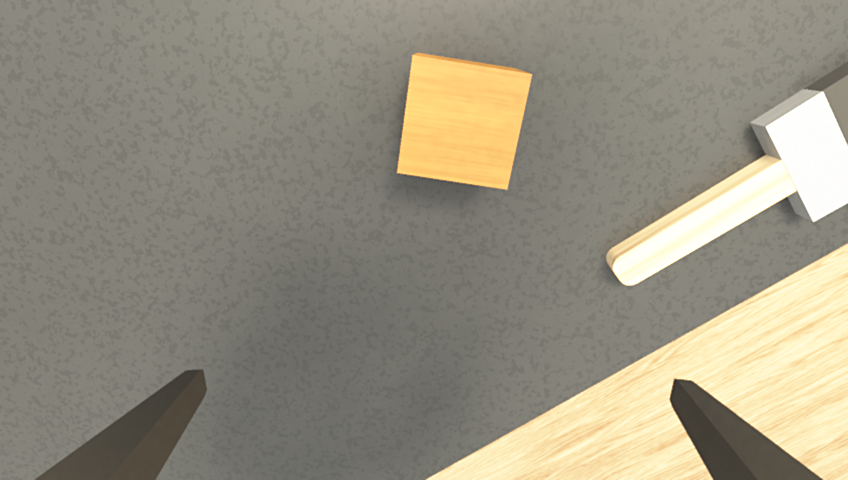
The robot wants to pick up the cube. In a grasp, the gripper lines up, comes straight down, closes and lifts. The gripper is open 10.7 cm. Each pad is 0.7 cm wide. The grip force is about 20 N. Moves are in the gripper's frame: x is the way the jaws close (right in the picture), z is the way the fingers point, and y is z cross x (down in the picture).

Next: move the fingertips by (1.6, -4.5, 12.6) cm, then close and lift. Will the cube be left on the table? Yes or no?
No

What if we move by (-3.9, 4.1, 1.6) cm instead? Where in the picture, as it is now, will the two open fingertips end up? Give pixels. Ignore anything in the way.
(119, 457) and (485, 466)

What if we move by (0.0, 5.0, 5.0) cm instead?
(286, 407) and (586, 414)

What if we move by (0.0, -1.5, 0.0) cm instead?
(193, 322) and (683, 330)

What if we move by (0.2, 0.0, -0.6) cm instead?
(201, 397) and (693, 408)

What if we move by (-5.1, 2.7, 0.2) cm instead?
(29, 458) and (445, 468)

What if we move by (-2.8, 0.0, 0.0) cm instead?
(87, 377) and (547, 386)

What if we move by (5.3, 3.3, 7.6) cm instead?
(434, 331) and (710, 335)

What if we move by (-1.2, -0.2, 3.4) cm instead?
(214, 300) and (581, 306)
